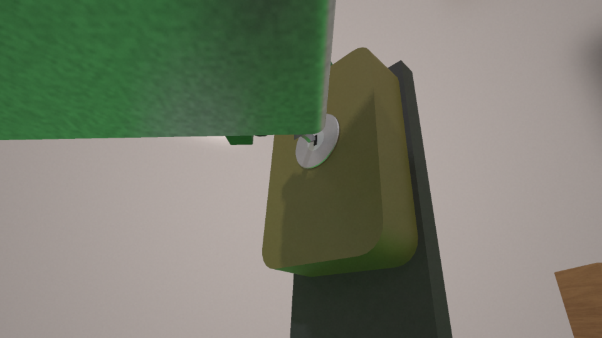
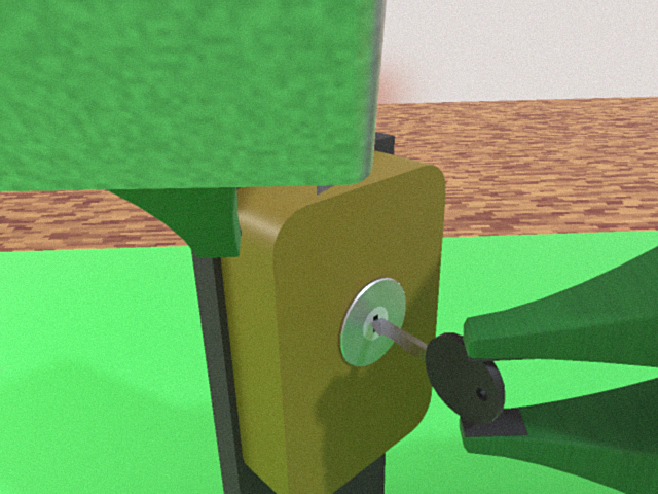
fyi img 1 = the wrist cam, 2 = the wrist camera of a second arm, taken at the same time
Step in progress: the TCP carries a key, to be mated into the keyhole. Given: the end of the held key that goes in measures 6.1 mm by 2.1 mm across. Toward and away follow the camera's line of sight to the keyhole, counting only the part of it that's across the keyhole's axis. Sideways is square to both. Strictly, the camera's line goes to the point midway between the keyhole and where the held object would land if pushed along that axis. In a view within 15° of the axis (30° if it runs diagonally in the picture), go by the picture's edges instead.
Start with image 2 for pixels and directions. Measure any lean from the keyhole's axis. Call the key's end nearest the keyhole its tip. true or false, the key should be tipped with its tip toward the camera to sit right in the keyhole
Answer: true
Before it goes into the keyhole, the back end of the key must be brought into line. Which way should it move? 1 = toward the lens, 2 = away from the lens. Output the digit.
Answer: 2
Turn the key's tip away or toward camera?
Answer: toward
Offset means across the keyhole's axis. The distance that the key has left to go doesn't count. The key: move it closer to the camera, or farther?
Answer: Farther
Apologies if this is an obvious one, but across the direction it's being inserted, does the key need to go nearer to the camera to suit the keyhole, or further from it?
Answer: further
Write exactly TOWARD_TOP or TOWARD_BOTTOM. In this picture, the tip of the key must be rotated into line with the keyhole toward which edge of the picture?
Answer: TOWARD_BOTTOM
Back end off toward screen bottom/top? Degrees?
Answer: Toward screen bottom, 3°
